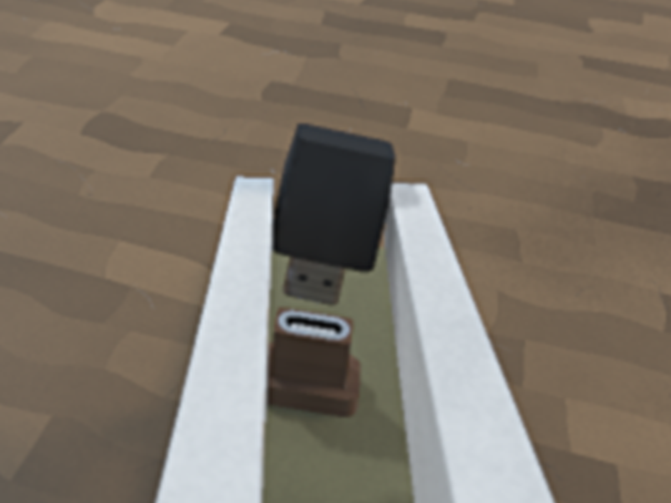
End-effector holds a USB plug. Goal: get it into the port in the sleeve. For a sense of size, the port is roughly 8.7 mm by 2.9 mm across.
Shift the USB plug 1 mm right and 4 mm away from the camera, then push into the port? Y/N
No. Tilt the USB plug's upper end 7° left and 9° toward the camera, pivoting on its tip. Roll it 6° clockwise, as seen from its upper end. Then make that move, and push it straight in.

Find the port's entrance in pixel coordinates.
(313, 325)

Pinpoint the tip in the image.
(309, 297)

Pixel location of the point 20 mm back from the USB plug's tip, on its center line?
(339, 167)

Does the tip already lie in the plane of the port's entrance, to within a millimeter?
no

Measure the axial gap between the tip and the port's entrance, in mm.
8 mm

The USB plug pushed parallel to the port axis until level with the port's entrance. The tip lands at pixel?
(305, 342)

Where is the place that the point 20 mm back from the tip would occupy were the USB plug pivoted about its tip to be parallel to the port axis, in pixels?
(322, 174)
